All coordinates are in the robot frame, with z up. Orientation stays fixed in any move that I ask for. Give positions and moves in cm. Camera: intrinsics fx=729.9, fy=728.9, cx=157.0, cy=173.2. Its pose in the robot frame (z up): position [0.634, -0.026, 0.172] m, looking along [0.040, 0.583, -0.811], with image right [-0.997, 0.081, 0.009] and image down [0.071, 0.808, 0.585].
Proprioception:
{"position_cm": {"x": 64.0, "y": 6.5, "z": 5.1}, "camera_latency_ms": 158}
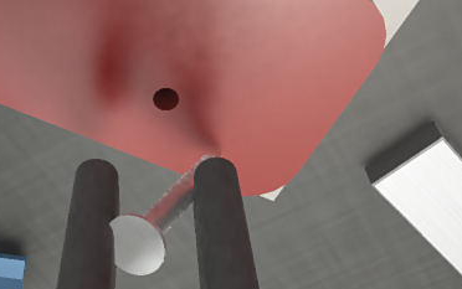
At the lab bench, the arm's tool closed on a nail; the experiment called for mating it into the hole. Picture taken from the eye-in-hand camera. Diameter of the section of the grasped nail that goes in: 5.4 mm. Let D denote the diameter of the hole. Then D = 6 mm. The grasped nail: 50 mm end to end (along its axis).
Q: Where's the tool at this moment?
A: {"x": 64.0, "y": 6.5, "z": 5.1}
